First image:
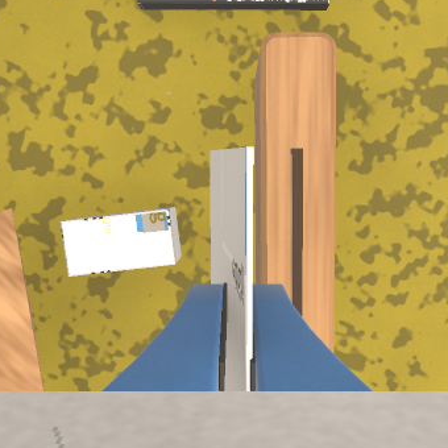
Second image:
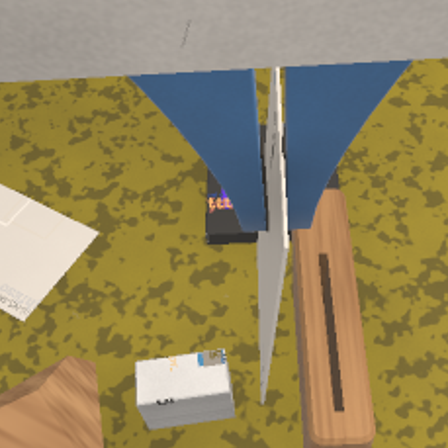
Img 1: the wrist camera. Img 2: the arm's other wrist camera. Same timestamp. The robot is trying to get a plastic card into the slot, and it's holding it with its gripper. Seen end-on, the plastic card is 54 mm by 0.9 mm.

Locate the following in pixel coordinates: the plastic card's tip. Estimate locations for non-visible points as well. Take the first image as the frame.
[212, 258]
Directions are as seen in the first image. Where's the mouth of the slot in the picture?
[296, 256]
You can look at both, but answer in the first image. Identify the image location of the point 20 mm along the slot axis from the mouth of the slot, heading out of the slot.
[303, 265]
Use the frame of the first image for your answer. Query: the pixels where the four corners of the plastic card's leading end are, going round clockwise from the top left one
[210, 156], [213, 156], [214, 355], [211, 355]
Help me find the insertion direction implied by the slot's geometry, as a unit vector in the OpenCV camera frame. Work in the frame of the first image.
[0.00, -0.13, 0.99]
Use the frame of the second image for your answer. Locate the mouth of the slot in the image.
[330, 327]
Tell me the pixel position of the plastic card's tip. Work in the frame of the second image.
[260, 320]
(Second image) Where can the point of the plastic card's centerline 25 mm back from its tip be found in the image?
[264, 281]
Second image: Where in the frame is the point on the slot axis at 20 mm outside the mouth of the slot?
[333, 295]
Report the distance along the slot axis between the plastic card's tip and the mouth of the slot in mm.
6.1 mm
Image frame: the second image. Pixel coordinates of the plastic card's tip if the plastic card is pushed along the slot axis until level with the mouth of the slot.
[261, 329]
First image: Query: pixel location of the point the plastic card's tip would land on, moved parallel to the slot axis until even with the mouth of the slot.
[213, 256]
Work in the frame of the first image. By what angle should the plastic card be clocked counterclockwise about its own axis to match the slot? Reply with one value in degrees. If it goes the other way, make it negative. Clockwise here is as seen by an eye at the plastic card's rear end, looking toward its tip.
1
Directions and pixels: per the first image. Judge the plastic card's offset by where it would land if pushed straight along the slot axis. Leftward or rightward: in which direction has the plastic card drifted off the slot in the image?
Leftward
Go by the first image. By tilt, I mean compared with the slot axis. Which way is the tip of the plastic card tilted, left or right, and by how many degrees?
Left, 5 degrees
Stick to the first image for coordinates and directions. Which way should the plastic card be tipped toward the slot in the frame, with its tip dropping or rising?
dropping
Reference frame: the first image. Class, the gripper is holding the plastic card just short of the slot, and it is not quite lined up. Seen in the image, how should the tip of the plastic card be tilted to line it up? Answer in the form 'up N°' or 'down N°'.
down 2°
